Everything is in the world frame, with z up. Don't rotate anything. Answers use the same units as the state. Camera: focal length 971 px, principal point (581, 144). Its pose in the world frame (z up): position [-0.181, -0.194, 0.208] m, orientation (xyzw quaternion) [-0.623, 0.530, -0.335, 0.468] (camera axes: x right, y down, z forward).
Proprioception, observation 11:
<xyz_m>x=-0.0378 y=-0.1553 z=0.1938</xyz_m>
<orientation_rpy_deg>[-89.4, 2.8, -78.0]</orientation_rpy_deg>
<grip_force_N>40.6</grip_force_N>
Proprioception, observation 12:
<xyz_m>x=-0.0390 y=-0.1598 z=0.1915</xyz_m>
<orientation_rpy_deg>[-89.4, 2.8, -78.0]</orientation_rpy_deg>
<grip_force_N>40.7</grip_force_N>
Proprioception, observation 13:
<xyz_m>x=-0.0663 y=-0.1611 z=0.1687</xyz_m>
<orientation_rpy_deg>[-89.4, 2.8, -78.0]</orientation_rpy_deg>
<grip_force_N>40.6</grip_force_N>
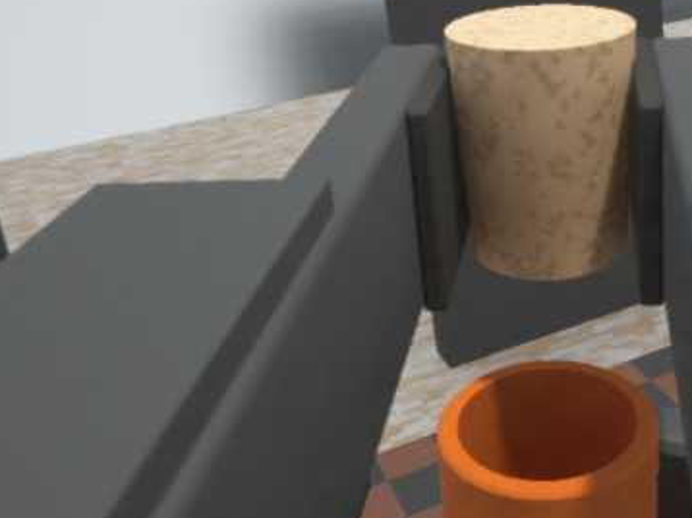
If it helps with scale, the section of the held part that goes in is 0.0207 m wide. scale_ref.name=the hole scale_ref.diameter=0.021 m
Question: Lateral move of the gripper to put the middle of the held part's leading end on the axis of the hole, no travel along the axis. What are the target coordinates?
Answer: x=-0.0813 y=-0.1641 z=0.1684
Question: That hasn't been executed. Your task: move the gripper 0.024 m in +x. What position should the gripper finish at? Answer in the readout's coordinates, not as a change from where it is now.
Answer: x=-0.0423 y=-0.1611 z=0.1687
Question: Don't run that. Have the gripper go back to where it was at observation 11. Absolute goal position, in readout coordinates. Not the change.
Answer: x=-0.0378 y=-0.1553 z=0.1938
